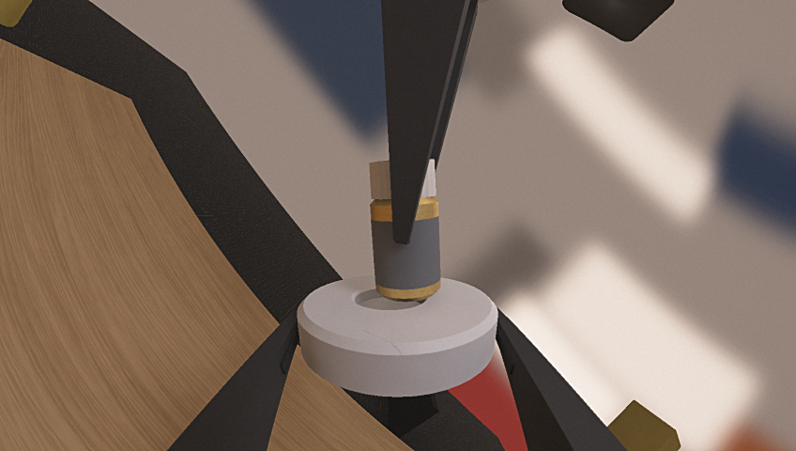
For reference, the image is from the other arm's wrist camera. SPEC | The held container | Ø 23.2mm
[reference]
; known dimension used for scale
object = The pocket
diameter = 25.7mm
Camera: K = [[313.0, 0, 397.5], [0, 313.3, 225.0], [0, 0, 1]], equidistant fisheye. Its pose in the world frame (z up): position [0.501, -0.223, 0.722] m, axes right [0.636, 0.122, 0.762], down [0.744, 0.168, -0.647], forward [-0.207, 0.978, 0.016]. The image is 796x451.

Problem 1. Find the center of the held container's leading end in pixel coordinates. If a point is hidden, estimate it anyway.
(408, 291)
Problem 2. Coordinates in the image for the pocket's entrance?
(389, 295)
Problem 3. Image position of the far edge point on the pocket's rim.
(390, 285)
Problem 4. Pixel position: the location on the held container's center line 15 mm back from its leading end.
(406, 251)
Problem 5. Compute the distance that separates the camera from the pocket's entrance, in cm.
11.6 cm
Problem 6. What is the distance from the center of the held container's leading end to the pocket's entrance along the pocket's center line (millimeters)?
2 mm
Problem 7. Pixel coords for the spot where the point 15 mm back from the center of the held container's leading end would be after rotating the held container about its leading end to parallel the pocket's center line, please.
(408, 251)
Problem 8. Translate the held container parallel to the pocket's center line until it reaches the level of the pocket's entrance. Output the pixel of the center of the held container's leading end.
(408, 297)
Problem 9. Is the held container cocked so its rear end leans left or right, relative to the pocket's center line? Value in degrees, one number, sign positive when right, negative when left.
-3
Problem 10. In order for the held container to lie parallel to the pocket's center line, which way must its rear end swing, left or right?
Right
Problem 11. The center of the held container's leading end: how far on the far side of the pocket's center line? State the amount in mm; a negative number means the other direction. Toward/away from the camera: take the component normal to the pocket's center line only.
-1
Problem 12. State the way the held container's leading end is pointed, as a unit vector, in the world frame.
[0.74, 0.32, -0.59]
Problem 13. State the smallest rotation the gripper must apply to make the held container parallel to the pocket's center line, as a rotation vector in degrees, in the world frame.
[-2, 3, -1]
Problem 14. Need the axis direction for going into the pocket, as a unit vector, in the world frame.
[0.71, 0.28, -0.64]
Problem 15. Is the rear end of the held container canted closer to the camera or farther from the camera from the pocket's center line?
Closer
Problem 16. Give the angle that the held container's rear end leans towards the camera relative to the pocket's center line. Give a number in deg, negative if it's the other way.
2
